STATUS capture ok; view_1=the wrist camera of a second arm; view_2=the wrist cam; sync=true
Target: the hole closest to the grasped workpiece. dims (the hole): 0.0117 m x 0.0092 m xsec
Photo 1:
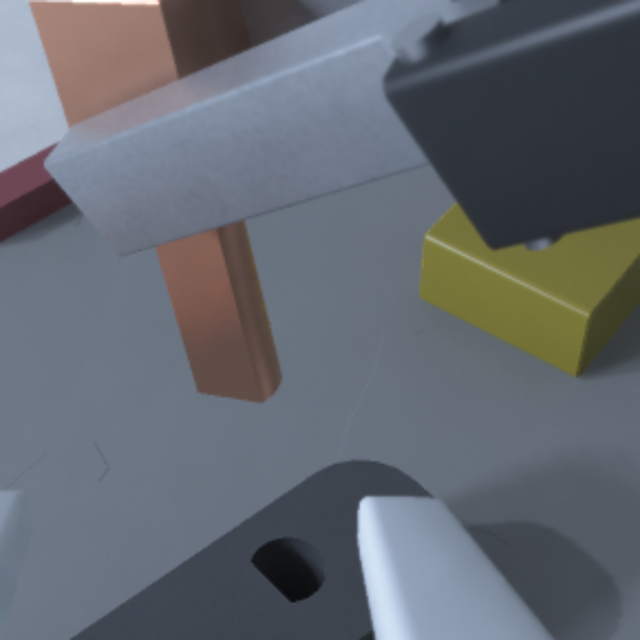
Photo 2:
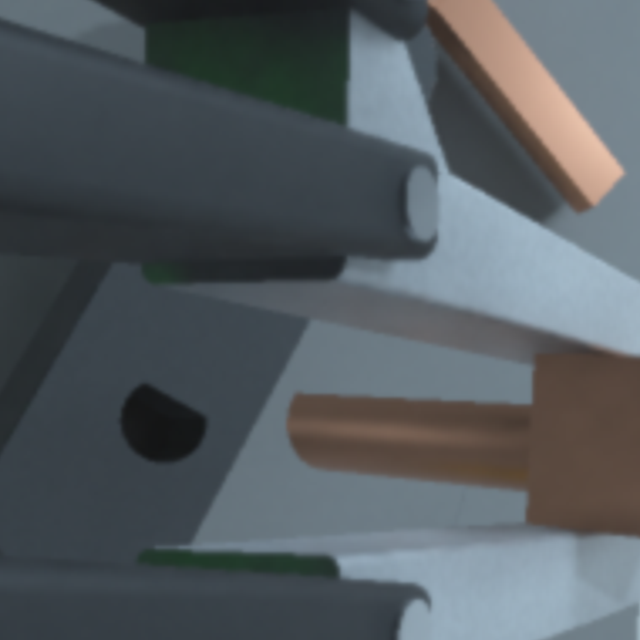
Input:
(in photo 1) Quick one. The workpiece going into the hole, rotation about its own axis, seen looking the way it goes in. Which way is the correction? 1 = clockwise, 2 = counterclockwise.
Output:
1
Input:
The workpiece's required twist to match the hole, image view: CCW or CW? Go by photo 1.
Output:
CW
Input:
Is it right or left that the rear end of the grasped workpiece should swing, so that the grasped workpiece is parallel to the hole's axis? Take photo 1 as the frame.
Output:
right
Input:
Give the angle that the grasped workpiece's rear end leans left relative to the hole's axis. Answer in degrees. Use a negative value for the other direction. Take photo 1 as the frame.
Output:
10
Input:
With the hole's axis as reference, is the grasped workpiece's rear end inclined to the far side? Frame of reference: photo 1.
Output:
yes
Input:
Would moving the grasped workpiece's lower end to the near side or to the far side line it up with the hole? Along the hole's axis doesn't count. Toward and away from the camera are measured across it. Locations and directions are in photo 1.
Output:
near side
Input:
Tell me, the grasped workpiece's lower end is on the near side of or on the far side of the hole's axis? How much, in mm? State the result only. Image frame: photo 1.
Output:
far side, 4 mm
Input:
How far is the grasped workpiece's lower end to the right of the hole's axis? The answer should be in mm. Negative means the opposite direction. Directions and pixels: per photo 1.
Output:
-6
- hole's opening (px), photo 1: (287, 569)
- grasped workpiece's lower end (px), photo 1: (239, 381)
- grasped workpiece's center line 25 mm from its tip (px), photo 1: (199, 230)
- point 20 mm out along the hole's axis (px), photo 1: (287, 489)
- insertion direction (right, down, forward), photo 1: [0.00, 0.67, 0.74]
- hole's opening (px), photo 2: (164, 420)
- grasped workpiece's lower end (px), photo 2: (328, 422)
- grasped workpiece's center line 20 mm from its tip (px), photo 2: (437, 430)
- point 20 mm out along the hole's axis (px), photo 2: (213, 418)
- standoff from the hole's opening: 39 mm
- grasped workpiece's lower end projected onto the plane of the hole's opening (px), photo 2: (216, 427)
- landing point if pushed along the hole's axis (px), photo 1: (245, 551)
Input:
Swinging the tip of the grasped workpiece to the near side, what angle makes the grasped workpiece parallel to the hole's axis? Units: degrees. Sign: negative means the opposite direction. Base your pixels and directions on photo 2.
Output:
-12
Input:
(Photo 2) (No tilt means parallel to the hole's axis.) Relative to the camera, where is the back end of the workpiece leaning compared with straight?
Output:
Away from the camera
